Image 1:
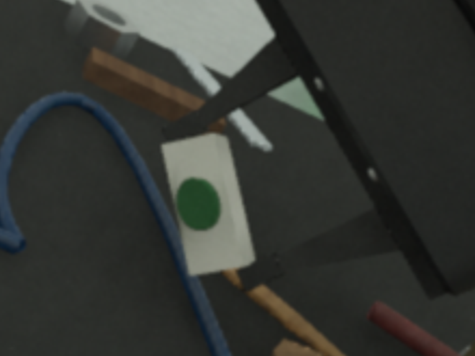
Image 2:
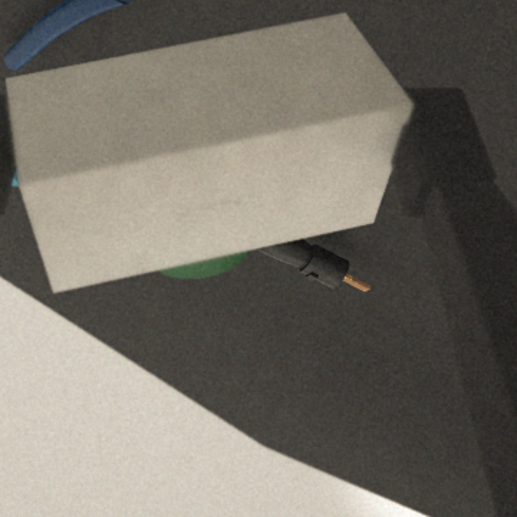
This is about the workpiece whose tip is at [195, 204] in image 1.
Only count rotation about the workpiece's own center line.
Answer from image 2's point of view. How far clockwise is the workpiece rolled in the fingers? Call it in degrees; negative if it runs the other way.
-16
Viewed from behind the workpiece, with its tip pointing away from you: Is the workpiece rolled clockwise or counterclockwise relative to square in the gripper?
Counterclockwise
